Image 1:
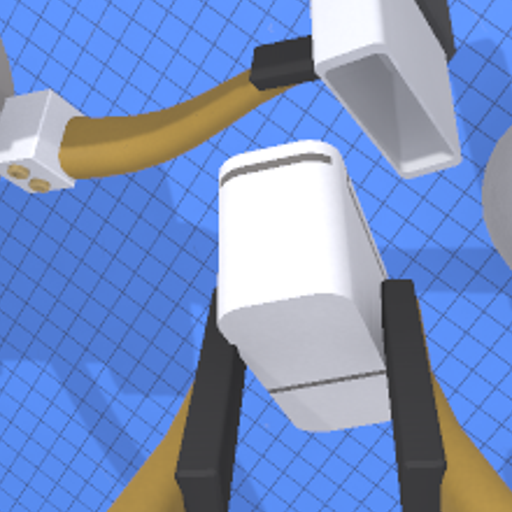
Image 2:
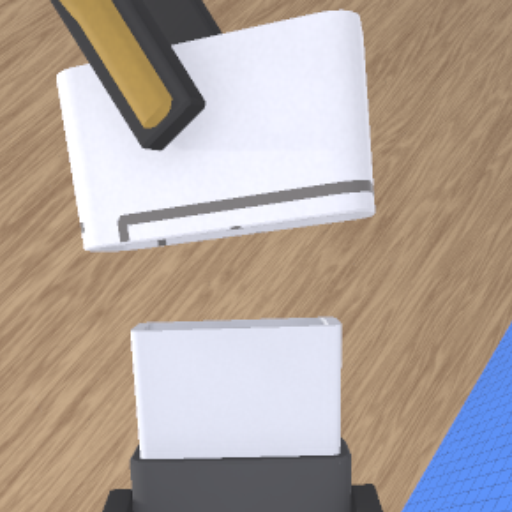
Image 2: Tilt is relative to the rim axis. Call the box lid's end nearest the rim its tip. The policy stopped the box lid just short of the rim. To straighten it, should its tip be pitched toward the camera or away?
Its tip should be pitched away from the camera.
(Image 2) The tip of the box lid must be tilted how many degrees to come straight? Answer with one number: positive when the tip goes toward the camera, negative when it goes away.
-4°
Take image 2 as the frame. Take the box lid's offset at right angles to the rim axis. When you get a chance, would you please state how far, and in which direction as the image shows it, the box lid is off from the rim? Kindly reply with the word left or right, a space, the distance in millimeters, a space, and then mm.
left 0.7 mm
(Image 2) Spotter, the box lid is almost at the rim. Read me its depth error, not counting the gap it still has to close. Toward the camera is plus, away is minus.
+15.8 mm
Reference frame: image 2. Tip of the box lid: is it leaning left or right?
Right.
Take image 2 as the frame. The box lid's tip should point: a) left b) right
a
